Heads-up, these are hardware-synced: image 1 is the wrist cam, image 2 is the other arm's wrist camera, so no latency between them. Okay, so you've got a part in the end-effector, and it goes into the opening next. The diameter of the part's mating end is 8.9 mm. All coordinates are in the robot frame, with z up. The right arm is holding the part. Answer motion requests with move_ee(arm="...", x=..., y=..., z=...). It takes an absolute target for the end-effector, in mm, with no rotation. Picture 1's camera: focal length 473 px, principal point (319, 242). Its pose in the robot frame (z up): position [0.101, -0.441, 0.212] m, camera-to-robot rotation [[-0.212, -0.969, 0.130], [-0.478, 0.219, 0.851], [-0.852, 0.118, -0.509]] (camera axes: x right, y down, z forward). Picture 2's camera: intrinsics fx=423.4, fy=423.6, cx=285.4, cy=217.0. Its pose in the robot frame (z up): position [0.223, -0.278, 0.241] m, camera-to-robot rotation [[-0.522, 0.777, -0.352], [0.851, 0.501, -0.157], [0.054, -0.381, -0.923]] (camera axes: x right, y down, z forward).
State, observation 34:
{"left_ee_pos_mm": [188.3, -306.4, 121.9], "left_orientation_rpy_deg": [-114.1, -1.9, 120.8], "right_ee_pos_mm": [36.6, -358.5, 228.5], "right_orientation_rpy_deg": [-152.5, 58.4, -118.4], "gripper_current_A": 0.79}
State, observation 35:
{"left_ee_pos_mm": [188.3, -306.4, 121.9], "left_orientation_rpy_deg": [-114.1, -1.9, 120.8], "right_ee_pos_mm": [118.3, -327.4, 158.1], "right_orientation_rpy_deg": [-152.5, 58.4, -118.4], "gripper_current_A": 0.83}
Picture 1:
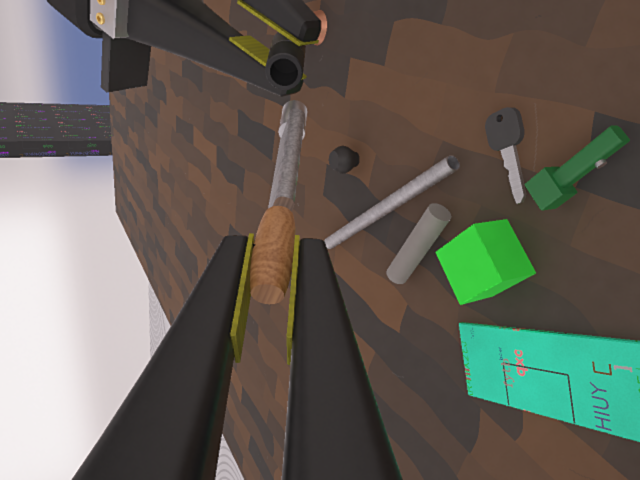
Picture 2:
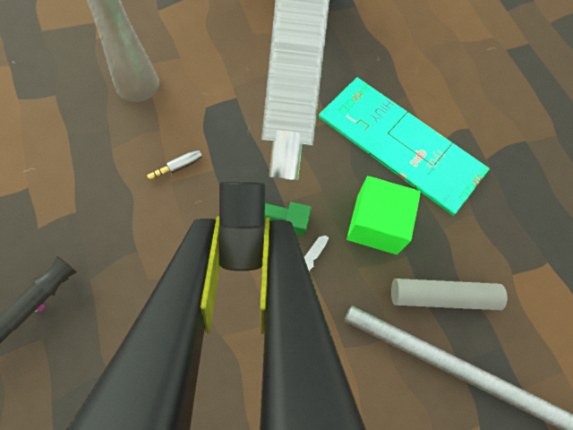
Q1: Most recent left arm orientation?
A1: [-114.1, -1.9, 120.8]
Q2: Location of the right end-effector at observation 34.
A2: [36.6, -358.5, 228.5]
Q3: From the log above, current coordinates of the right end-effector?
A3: [118.3, -327.4, 158.1]
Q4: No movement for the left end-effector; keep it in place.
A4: move_ee(arm="left", x=188.3, y=-306.4, z=121.9)
